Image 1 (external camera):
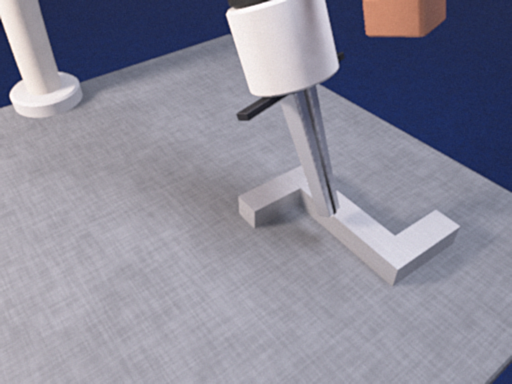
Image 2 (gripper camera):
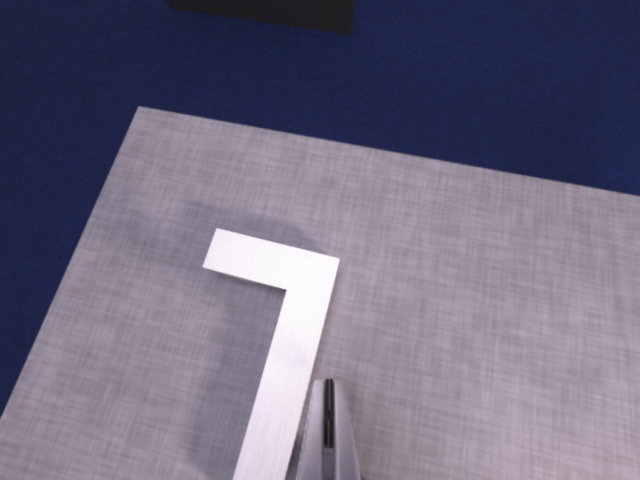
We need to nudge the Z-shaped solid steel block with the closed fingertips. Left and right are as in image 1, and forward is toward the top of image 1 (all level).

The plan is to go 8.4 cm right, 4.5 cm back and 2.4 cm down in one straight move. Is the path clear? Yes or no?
No
